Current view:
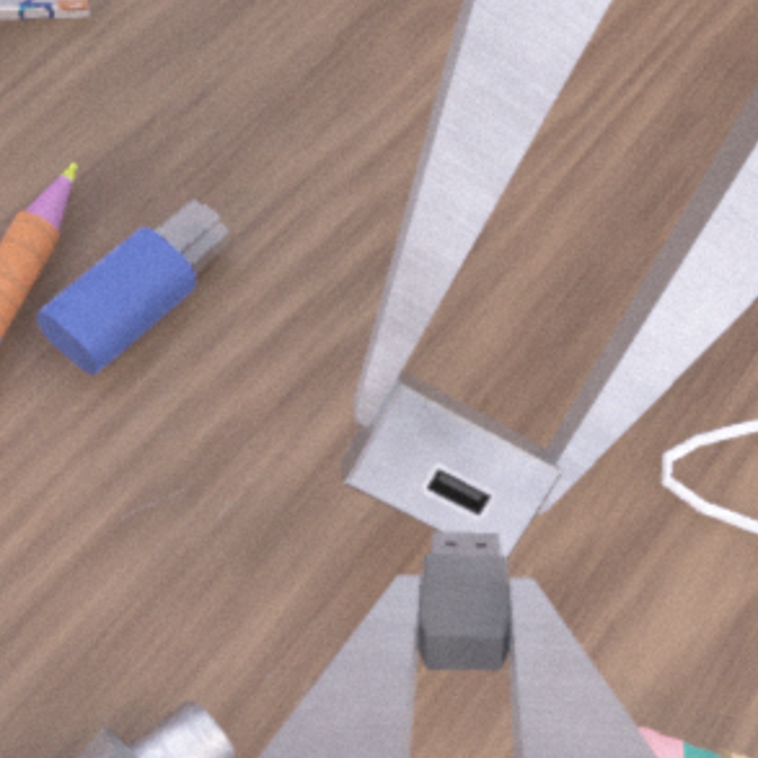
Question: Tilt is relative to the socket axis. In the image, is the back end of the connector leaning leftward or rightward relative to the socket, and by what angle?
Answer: Leftward, 8°
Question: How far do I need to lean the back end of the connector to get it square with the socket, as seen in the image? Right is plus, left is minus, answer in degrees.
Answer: 8°
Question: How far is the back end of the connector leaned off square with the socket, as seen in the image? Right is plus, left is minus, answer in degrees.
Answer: -8°
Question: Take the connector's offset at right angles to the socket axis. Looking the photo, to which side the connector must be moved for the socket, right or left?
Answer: Right
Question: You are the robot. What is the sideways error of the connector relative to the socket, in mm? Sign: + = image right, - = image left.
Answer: -2 mm
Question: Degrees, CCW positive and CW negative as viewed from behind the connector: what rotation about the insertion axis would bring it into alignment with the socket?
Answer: -30°
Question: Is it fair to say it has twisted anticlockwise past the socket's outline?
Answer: Yes
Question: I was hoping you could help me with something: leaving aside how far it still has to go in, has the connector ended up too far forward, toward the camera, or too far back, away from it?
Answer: back
